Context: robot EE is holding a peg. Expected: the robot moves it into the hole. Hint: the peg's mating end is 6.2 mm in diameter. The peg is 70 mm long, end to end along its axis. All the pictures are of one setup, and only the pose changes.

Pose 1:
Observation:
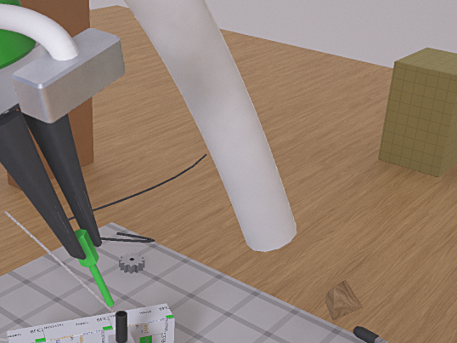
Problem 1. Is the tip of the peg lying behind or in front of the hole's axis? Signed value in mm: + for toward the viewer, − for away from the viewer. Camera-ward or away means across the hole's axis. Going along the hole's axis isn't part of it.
-6.9
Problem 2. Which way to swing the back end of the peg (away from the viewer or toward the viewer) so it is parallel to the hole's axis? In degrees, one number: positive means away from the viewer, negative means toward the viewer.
1
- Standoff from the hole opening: 5.0 mm

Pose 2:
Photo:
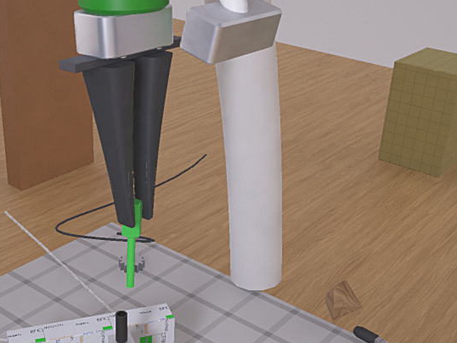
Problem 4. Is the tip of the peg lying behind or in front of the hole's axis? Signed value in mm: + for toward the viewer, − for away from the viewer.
-0.3
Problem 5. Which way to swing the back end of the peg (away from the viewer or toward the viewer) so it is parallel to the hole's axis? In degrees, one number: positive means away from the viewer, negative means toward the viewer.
-8
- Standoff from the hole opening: 26.0 mm

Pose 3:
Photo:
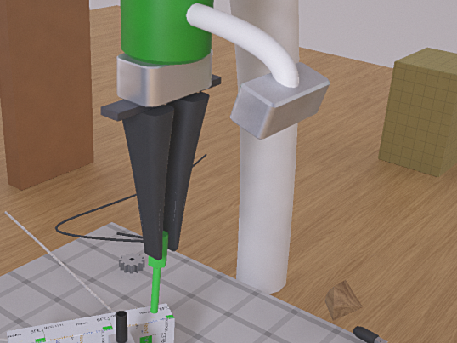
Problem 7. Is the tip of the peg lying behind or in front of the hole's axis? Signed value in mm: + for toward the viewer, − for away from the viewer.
-2.1
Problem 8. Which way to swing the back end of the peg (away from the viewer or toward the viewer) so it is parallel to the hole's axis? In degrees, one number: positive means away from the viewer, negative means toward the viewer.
-3
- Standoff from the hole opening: 0.6 mm

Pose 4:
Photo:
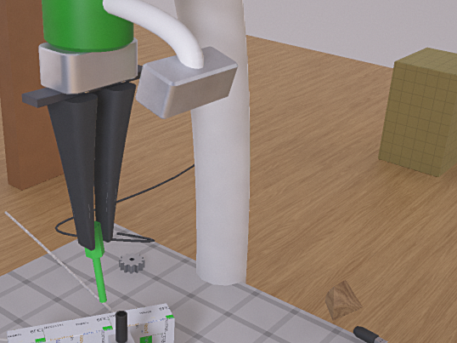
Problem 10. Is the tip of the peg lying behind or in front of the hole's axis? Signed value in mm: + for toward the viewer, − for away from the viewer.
-16.4
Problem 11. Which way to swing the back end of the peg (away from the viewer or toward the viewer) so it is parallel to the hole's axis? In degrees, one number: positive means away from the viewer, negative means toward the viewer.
-2
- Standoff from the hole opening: 2.0 mm

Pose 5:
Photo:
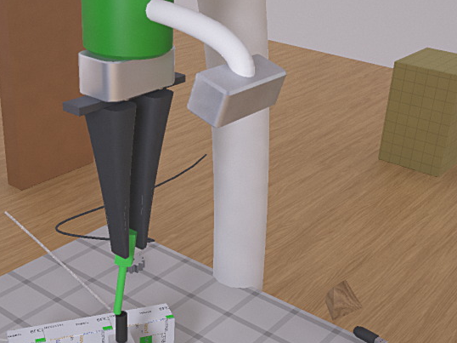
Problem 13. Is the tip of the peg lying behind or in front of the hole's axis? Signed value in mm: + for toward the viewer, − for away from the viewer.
-0.9
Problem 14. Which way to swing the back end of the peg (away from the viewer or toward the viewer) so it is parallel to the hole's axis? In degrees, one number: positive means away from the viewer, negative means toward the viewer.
-7
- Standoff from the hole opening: 0.9 mm

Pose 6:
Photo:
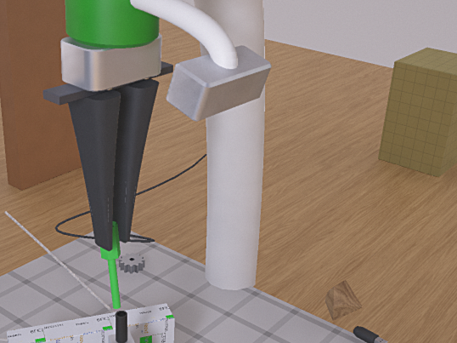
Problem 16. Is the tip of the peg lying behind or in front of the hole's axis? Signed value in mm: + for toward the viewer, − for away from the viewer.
4.4
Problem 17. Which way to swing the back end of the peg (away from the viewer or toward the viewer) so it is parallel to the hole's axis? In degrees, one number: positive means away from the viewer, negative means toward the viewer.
-8
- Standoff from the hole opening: 10.1 mm

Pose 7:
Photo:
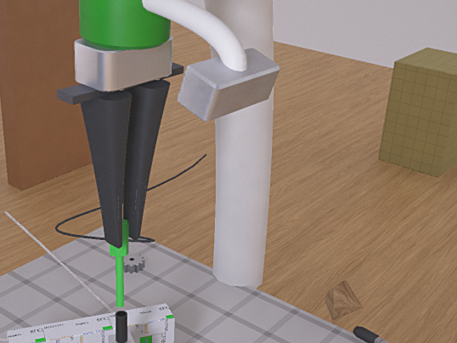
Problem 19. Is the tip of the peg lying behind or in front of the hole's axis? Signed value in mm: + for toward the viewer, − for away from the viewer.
-0.9
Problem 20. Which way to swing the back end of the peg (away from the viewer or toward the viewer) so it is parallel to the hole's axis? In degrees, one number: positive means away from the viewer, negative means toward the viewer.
-11
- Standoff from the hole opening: 7.4 mm

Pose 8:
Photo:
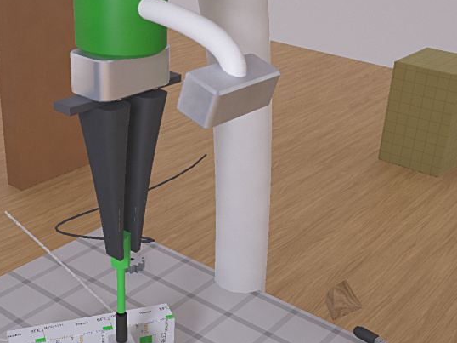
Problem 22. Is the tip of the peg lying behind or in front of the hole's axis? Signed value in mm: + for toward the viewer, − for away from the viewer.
0.0
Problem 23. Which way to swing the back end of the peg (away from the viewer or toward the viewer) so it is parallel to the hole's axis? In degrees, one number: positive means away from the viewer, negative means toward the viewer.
0
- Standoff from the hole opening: 2.9 mm
